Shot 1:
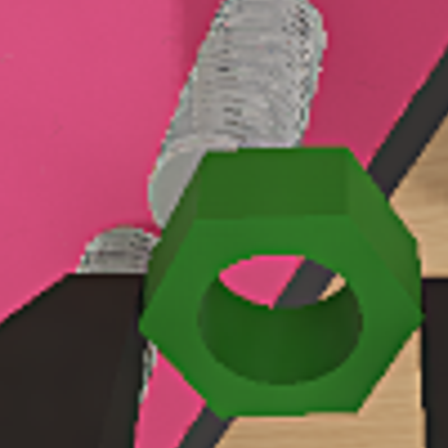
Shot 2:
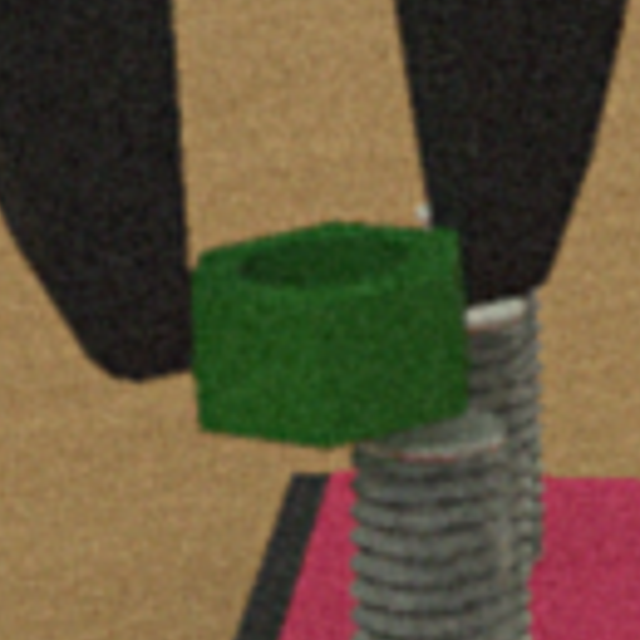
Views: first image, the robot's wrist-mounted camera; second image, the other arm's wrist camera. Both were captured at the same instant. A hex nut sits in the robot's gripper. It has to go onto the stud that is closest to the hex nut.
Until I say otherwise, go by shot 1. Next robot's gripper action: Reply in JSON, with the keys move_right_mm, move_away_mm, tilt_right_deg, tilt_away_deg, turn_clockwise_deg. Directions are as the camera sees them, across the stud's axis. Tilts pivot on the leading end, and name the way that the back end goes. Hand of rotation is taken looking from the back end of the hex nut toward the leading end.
{"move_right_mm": -8.6, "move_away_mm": -1.4, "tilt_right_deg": -6, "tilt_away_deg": 2, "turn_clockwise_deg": 0}
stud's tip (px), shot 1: (214, 203)
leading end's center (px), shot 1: (283, 246)
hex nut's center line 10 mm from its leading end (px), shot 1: (281, 301)
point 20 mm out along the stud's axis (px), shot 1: (180, 313)
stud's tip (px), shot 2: (428, 425)
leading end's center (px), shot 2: (338, 399)
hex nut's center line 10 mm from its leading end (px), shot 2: (327, 298)
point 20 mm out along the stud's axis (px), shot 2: (425, 219)
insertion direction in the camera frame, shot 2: [0.02, 1.00, 0.01]
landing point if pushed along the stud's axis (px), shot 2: (338, 424)
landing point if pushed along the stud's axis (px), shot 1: (286, 233)
